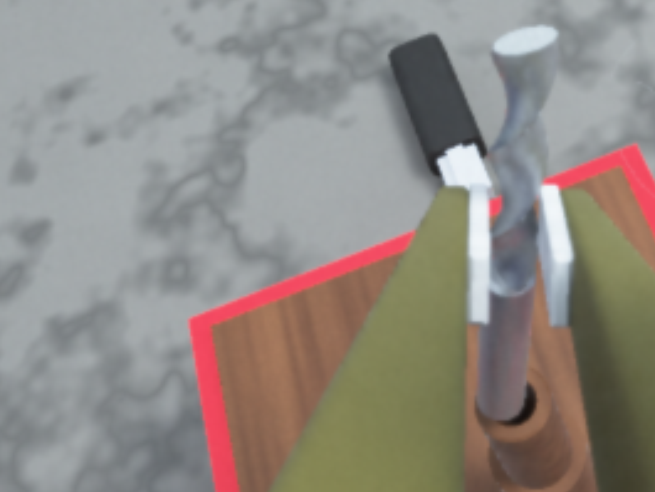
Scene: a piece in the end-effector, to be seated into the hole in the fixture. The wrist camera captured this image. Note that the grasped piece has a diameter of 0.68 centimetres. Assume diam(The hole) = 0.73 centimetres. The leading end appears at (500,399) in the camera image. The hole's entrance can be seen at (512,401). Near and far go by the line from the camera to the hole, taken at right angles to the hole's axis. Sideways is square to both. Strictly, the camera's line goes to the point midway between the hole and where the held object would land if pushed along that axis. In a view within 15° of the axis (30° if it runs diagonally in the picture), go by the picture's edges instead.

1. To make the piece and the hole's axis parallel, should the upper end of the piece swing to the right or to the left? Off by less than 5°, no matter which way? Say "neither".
Left
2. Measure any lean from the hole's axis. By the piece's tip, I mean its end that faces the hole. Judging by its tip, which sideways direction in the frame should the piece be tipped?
Right
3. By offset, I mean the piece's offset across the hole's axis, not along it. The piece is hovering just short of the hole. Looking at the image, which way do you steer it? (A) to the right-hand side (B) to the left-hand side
A
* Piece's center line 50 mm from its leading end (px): (514,197)
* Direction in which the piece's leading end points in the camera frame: [0.00, 0.72, 0.70]
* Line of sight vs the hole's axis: 24°
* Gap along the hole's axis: 2.3 mm
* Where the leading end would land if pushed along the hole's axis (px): (503,405)
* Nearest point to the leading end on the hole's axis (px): (509,395)
